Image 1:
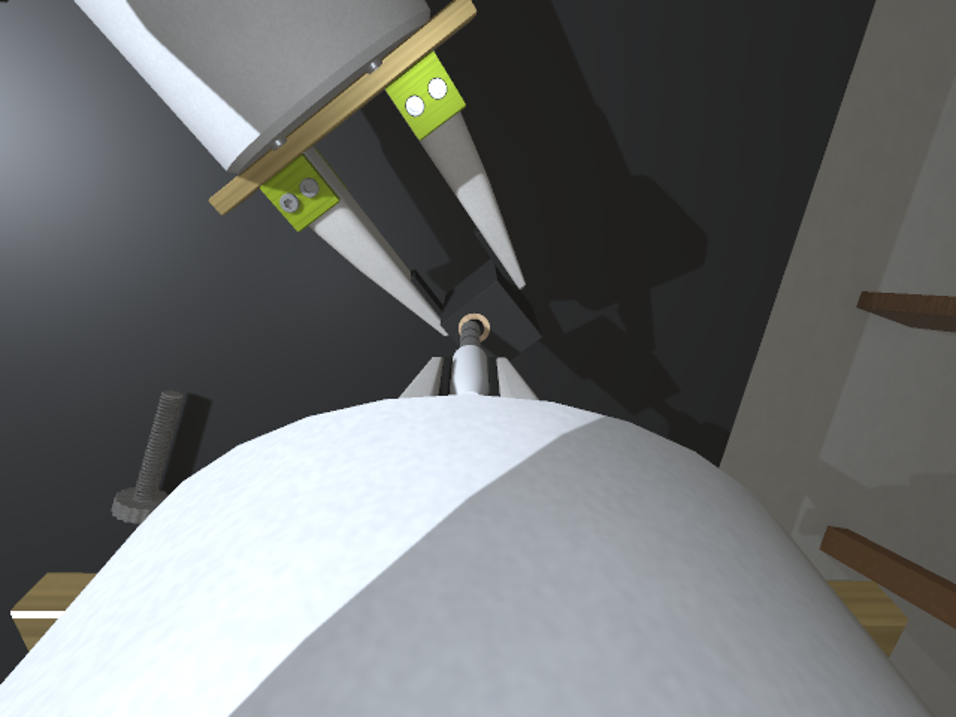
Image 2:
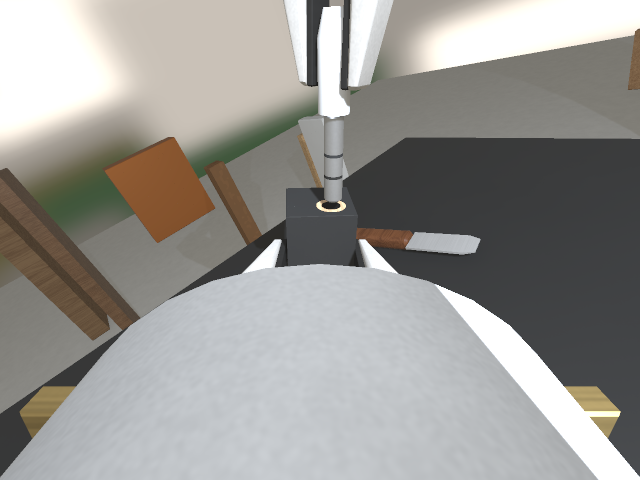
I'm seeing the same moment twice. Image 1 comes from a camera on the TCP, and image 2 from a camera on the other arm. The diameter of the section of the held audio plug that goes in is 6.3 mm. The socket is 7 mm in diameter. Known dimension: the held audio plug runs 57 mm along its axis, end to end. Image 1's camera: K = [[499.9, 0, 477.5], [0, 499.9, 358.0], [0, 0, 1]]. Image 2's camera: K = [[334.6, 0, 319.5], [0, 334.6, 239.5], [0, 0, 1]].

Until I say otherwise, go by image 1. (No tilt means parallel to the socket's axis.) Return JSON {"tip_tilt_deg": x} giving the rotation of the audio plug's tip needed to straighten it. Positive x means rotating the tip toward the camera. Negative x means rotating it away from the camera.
{"tip_tilt_deg": 2.3}
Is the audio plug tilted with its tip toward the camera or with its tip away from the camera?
It's tilted 2.3° with its tip away from the camera.
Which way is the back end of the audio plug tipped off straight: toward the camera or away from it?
The back end is tipped toward the camera.
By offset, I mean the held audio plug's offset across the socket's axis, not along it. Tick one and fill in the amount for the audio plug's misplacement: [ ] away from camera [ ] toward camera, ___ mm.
Toward camera, 1 mm
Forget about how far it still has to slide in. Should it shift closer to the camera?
No
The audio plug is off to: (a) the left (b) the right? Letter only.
a
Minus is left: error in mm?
-1 mm
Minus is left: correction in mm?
1 mm
